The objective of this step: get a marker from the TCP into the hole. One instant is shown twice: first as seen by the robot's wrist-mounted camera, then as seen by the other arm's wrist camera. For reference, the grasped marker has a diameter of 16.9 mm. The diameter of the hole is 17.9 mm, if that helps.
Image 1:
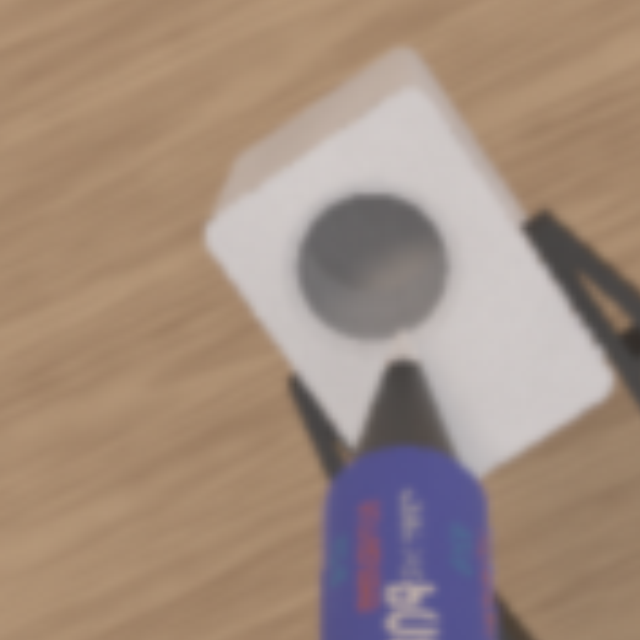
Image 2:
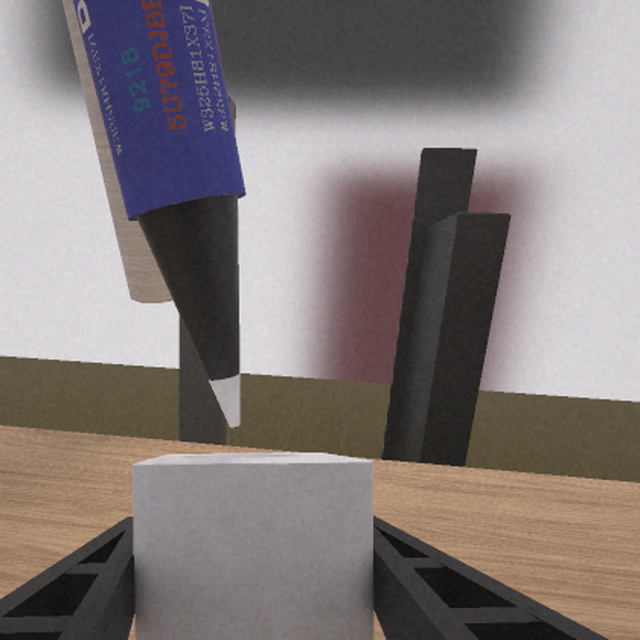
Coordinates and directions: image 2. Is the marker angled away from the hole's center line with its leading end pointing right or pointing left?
Right

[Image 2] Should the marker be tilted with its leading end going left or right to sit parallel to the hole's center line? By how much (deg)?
11° left

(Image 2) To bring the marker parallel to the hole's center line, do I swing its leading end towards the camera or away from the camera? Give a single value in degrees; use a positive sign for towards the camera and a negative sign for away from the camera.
+17

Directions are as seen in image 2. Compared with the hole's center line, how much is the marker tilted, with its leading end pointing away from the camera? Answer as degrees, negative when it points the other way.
+17

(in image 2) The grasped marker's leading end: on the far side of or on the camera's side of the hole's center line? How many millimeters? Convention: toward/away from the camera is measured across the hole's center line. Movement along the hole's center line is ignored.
7.5 mm to the camera's side

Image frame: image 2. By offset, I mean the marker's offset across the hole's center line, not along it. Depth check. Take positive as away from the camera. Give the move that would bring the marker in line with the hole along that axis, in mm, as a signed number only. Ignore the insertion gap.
+7.5

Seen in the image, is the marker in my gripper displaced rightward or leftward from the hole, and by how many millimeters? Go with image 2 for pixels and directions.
Leftward, 0.8 mm

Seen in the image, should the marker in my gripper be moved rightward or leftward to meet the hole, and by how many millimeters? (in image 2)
Rightward, 0.8 mm
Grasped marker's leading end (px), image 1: (402, 336)
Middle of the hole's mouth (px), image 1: (372, 270)
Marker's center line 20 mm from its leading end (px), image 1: (404, 440)
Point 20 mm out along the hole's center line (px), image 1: (372, 307)
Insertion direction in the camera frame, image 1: [0.02, -0.32, 0.95]
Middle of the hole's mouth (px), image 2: (240, 455)
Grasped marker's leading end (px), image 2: (234, 425)
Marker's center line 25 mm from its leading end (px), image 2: (199, 262)
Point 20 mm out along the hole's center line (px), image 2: (238, 339)
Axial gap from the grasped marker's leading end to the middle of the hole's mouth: 5.1 mm
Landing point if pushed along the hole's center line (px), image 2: (235, 457)
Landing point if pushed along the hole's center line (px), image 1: (401, 326)

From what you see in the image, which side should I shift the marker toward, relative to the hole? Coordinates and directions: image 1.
The left
